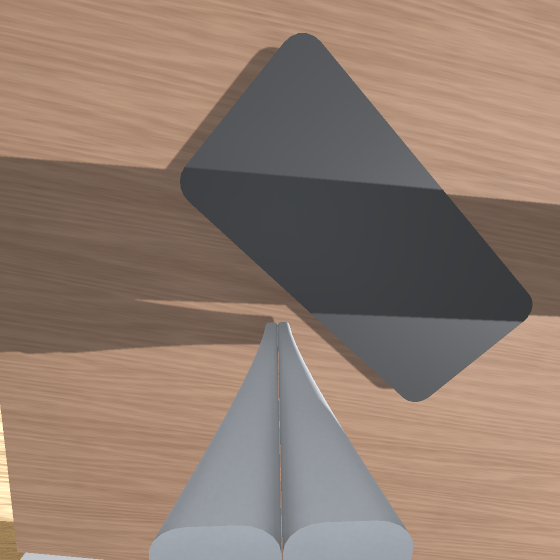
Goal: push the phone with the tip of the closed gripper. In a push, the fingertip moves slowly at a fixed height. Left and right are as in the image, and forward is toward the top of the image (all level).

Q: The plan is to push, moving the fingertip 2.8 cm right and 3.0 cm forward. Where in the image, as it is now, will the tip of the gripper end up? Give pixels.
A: (337, 276)

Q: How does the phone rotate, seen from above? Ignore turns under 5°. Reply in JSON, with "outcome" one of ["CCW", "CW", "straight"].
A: {"outcome": "straight"}

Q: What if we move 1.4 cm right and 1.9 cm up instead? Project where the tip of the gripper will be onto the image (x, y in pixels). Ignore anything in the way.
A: (311, 356)
